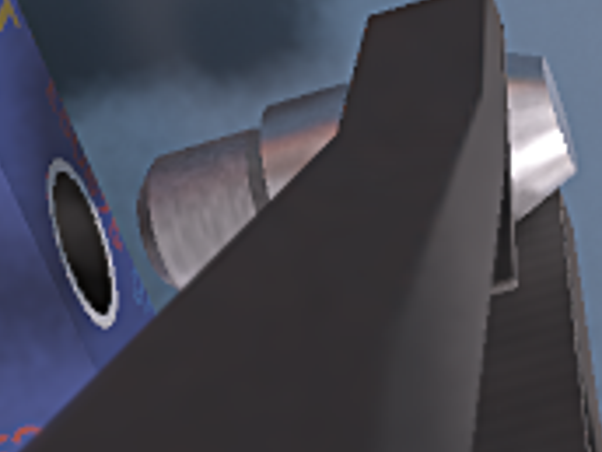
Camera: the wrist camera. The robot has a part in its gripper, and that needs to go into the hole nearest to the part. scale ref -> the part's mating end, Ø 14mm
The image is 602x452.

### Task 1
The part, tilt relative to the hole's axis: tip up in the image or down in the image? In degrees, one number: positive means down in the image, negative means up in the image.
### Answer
-3
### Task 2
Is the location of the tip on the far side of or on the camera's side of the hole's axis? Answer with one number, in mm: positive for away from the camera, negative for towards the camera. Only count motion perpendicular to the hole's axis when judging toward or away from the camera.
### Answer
+1
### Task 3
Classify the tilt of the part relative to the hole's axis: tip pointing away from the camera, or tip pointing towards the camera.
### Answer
Away
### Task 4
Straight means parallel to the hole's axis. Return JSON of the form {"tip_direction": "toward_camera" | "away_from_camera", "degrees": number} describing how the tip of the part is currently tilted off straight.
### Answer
{"tip_direction": "away_from_camera", "degrees": 7}
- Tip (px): (158, 231)
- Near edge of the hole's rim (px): (62, 249)
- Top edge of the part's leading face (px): (145, 182)
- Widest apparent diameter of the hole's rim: 150 px
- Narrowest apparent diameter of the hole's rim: 41 px
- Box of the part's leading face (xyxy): [137, 182, 179, 281]
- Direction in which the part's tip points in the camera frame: [-0.95, 0.29, 0.10]
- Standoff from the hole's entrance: 7 mm
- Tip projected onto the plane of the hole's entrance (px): (89, 256)
